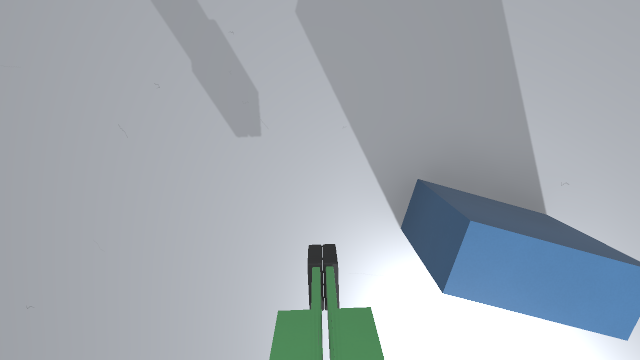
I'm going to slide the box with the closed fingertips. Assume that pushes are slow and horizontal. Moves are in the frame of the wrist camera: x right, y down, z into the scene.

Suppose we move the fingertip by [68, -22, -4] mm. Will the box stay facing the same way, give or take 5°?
No.

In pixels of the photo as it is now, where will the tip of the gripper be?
[465, 221]

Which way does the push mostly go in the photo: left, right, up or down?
right

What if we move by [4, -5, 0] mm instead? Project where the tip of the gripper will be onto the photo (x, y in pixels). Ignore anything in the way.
[330, 254]

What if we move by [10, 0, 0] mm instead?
[343, 265]

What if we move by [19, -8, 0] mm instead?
[361, 249]

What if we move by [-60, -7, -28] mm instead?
[179, 263]

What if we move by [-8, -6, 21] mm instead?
[307, 245]

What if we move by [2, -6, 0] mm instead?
[326, 252]
